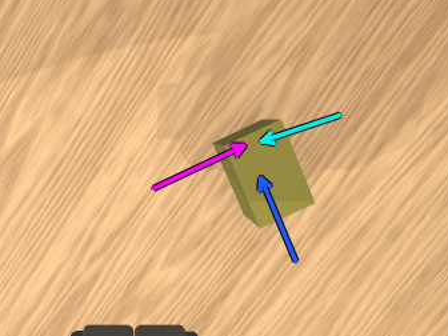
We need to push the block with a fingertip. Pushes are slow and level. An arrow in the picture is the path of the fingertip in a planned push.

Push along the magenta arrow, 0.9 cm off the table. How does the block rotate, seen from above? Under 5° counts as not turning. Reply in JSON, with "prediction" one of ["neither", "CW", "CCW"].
{"prediction": "CW"}
